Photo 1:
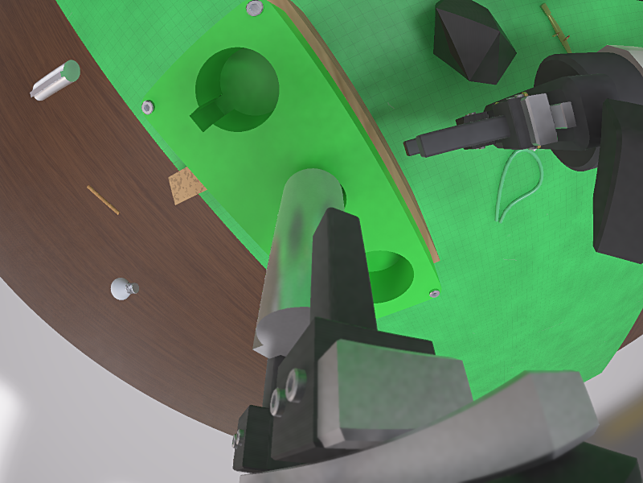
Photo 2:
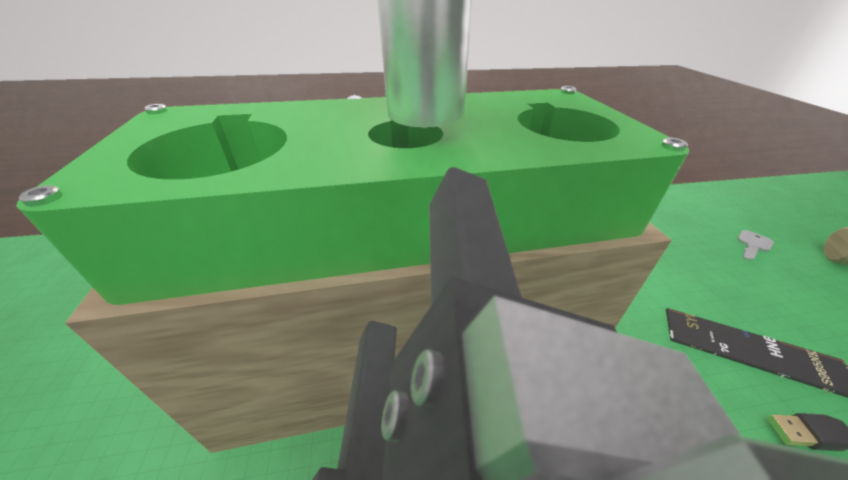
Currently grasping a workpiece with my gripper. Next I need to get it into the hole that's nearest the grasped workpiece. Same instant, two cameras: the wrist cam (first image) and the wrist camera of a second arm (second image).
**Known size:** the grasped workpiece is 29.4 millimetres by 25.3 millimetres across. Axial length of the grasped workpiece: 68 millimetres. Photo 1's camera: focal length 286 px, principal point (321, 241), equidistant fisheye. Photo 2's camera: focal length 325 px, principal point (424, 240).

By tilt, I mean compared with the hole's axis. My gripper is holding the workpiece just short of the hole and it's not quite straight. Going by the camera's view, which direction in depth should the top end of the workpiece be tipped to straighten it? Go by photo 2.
Away from the camera

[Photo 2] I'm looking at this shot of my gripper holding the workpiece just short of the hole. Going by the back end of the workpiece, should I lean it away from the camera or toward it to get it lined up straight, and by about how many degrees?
Away from the camera, 3°
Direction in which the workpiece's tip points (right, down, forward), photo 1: [0.00, -0.64, 0.77]
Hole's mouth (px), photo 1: (318, 199)
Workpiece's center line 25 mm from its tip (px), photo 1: (311, 230)

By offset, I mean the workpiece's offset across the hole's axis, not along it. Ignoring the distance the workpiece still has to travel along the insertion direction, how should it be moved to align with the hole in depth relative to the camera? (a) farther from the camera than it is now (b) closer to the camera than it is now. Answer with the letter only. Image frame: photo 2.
a

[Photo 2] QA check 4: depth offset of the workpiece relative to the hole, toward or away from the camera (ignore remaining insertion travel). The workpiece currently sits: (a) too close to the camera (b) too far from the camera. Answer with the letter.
a

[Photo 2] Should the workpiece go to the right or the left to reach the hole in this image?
The left
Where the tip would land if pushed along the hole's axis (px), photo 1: (314, 187)
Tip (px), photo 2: (426, 111)
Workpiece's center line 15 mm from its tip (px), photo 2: (425, 60)

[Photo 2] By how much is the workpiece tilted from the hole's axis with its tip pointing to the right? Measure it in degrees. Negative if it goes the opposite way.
2

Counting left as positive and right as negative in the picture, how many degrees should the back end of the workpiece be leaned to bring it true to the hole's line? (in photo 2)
-2°

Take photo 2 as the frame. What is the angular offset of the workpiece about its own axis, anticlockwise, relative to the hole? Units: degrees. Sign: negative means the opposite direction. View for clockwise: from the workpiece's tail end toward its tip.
5

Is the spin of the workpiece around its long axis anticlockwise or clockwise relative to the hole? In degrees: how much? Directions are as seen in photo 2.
5° anticlockwise
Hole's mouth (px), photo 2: (405, 132)
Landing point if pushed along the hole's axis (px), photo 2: (425, 133)
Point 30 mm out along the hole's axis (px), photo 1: (313, 240)
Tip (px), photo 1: (312, 195)
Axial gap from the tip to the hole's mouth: 7.5 mm

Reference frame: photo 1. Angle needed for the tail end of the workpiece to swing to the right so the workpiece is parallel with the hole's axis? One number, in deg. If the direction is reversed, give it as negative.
-3
